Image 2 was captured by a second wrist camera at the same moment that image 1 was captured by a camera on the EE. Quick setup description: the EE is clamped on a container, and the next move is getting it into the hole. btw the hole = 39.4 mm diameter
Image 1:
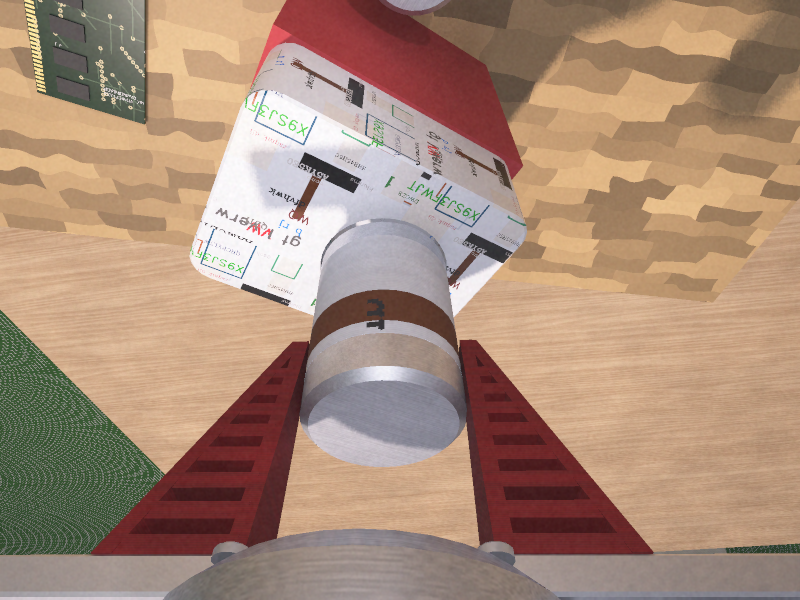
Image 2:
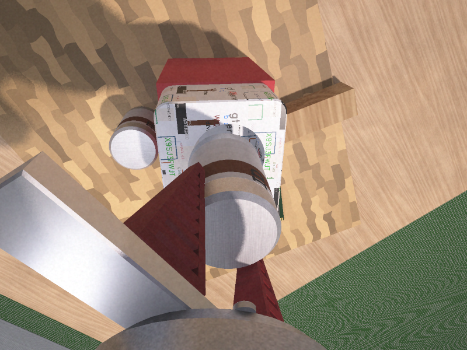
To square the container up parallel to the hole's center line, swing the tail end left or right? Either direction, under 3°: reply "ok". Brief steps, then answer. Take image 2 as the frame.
Leading end at [224, 164]
50 mm back along its center line: [230, 226]
If it were straight, that would be at [236, 225]
The difference has a component of 5.5 px left
At about 2.64 px/mm, that's 5.5 / 2.64 = 2.1 mm
Its tail end leans asin(2.1 / 50) = 2° that way, so its leading end points right
Final answer: ok
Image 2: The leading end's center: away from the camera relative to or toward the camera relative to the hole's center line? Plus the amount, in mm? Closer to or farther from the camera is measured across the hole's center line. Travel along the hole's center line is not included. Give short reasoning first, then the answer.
Image 2: leading end at [224, 164], hole at [228, 158]
Image 1: leading end at [383, 270], hole at [383, 270]
Let g be the gap along the axis, d the offset away from image 2's camera, and s the offset to the right in image 2
s ≈ -3.0 mm
In image 2 it looks 2.4 mm out along the axis: 0.46 g + 0.89 d + 0.02 s = 2.4
In image 1 it looks -0.1 mm out along the axis: 0.66 g - 0.22 d + 0.72 s = -0.1
Solving: g = 3.4 mm, d = 1.0 mm
Final answer: Away, 1.0 mm
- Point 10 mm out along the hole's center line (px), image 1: [383, 292]
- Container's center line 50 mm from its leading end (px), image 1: [383, 407]
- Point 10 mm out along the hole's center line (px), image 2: [230, 167]
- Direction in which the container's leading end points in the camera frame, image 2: [-0.08, -0.50, 0.86]
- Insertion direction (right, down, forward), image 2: [-0.12, -0.49, 0.86]
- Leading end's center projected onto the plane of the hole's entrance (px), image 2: [223, 161]
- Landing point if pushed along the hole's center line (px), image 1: [383, 262]
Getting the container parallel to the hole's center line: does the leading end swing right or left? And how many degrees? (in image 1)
Right, 1°
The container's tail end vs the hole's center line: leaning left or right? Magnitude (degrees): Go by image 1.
Right, 1°
